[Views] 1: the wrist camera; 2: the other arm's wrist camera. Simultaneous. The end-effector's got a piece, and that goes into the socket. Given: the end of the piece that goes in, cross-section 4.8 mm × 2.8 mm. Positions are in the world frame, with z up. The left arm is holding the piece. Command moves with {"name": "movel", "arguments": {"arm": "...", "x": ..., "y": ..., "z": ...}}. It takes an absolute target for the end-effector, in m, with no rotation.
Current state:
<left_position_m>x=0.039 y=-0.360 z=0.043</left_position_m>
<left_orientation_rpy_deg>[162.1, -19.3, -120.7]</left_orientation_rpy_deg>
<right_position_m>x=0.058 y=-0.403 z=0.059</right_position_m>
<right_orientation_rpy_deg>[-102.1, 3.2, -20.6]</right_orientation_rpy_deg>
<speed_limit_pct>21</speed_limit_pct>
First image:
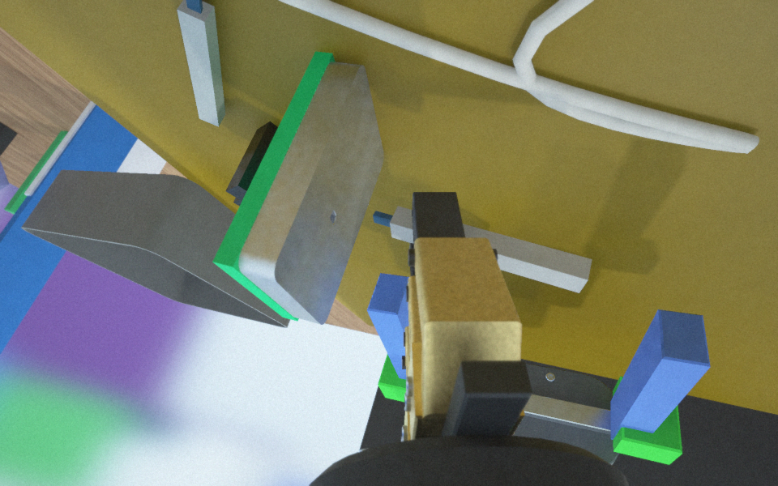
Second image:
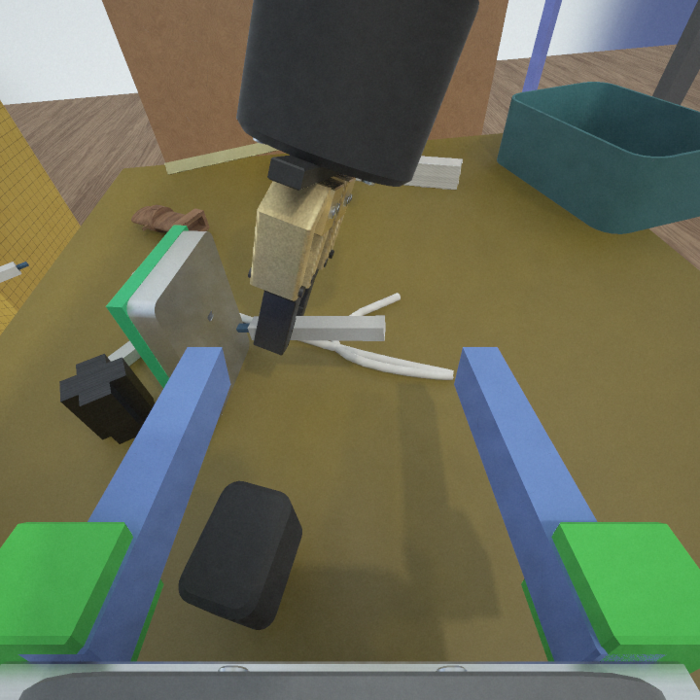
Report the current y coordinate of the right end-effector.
-0.403

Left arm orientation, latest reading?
[162.1, -19.3, -120.7]
